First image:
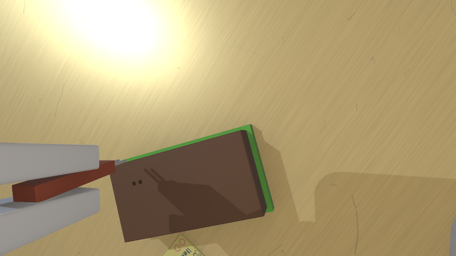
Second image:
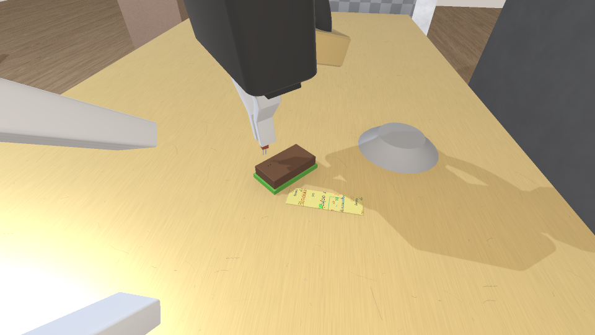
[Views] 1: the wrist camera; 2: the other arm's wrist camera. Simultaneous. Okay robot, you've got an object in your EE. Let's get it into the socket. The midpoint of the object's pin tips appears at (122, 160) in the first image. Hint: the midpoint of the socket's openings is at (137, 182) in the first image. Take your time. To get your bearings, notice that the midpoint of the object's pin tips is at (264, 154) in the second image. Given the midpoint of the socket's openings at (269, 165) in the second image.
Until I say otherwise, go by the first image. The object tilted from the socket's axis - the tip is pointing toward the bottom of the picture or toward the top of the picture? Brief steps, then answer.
Tip at (122, 160)
30 mm back along its center line: (35, 190)
If it were straight, that would be at (28, 176)
The difference has a component of 15.2 px toward the bottom of the picture
At about 4.79 px/mm, that's 15.2 / 4.79 = 3.2 mm
Its back end leans asin(3.2 / 30) = 6° that way, so its tip points toward the top of the picture
Final answer: Up
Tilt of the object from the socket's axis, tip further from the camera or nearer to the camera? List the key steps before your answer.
If it were straight, the object would be seen about 38° from end-on
It's seen about 36° from end-on
Its back end leans 38 - 36 = 2° nearer to the camera, so its tip points further from the camera
Final answer: Further
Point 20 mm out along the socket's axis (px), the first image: (92, 197)
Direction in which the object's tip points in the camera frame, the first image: [0.19, -0.08, 0.98]
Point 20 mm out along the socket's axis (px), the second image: (268, 147)
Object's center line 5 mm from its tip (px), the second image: (264, 150)
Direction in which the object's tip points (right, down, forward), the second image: [-0.11, 0.71, 0.70]
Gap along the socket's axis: 6.7 mm
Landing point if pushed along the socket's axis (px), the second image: (264, 160)
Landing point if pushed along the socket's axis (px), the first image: (134, 158)
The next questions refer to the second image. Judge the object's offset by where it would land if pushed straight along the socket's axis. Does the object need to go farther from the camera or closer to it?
Closer to the camera, by 7.6 mm.
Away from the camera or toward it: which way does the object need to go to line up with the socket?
toward
